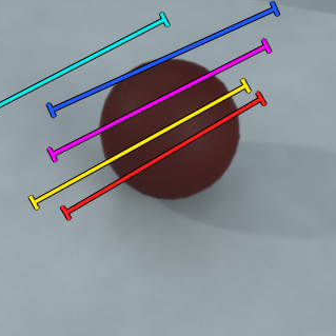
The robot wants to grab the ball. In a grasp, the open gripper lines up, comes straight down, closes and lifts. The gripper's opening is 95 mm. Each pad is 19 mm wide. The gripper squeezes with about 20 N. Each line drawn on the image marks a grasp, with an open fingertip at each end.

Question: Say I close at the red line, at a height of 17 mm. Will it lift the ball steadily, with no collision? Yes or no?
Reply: Yes
